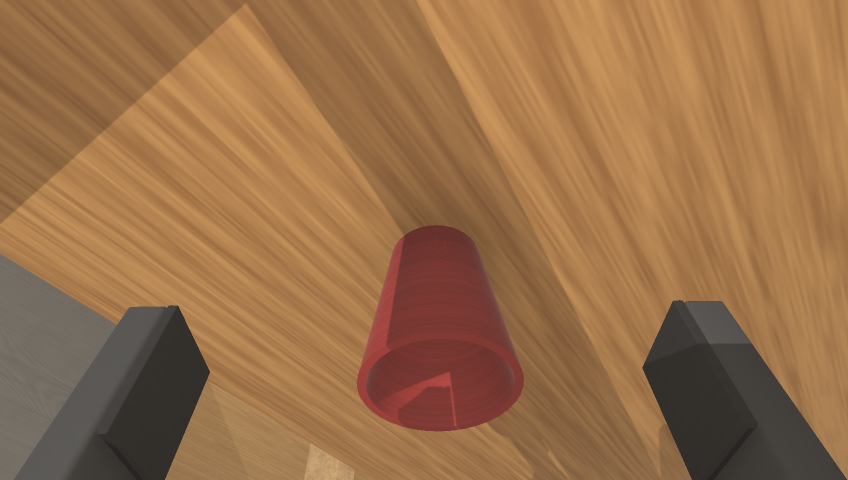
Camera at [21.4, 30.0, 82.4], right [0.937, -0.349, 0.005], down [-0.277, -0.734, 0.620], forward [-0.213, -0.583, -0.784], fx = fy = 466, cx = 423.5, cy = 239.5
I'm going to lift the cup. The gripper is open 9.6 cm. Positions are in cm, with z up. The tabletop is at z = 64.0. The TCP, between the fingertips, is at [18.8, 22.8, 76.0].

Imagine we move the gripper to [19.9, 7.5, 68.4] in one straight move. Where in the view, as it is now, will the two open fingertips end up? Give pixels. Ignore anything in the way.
[453, 397] and [637, 396]

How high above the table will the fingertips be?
4.4 cm

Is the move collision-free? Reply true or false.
false

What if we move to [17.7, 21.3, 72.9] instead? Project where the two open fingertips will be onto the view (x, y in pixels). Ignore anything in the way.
[238, 296] and [574, 292]

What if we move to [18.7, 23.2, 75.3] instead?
[191, 302] and [633, 298]

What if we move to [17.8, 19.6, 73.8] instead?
[265, 354] and [595, 351]

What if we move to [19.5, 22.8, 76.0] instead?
[224, 331] and [691, 326]

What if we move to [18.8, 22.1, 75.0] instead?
[231, 324] and [641, 320]

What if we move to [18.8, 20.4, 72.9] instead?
[288, 306] and [618, 302]
